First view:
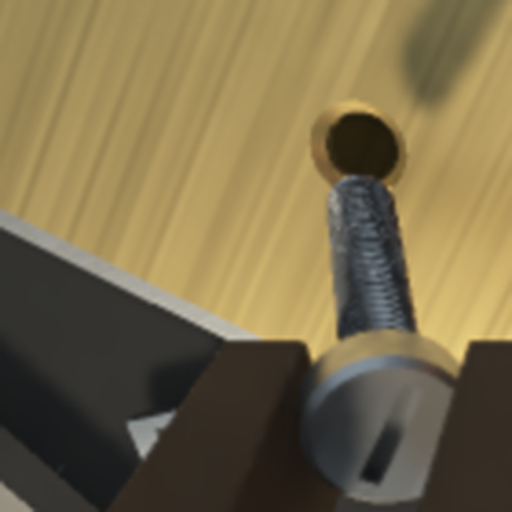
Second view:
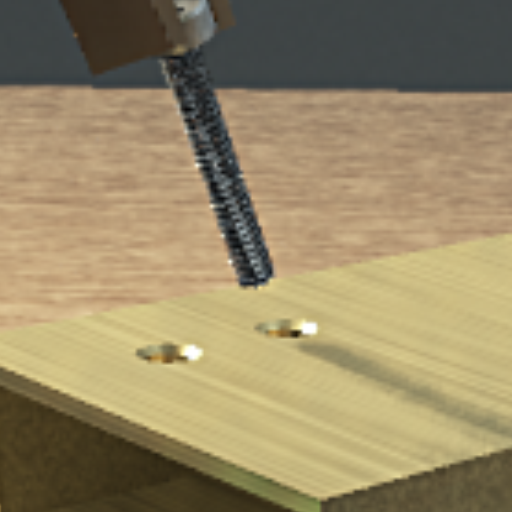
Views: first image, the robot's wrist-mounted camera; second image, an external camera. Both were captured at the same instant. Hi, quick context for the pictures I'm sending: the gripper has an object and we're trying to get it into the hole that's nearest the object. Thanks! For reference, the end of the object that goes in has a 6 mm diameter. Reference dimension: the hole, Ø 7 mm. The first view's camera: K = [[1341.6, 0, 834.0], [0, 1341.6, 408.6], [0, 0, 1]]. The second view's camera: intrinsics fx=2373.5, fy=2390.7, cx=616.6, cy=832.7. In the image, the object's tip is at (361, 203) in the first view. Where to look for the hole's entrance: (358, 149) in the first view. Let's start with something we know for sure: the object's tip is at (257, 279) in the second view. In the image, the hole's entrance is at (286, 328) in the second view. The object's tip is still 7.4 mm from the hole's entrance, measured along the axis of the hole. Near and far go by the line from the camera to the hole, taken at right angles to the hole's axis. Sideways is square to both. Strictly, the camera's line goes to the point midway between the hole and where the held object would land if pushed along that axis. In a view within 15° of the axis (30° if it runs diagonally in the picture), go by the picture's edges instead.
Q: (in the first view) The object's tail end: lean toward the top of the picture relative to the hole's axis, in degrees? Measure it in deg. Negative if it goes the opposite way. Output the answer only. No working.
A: -18

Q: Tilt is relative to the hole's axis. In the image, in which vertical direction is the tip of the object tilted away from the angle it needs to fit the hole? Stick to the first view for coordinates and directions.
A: Up

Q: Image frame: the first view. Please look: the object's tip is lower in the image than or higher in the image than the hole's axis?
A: Lower

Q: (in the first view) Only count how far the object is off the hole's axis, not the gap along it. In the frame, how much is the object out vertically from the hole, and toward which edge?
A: 4 mm, toward the bottom edge

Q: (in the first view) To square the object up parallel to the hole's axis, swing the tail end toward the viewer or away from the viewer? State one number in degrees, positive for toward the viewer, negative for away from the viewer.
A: -13

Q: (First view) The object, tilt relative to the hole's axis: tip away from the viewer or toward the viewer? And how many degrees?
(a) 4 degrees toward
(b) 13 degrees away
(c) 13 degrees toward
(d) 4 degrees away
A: b

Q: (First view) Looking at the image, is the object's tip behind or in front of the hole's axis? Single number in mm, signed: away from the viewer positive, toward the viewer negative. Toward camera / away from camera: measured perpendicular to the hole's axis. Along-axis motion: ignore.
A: 0
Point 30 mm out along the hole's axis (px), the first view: (226, 222)
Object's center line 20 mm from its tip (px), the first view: (373, 294)
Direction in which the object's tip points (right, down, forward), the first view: [-0.33, -0.49, 0.81]
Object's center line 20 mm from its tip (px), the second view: (215, 156)
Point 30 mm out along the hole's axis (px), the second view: (283, 120)
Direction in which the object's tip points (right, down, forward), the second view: [0.19, 0.70, 0.69]
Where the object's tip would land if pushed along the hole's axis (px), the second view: (258, 329)
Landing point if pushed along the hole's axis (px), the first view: (386, 186)

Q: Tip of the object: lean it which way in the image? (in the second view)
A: Left

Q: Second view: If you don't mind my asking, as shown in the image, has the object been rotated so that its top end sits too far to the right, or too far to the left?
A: Its top end sits 16° too far to the left.
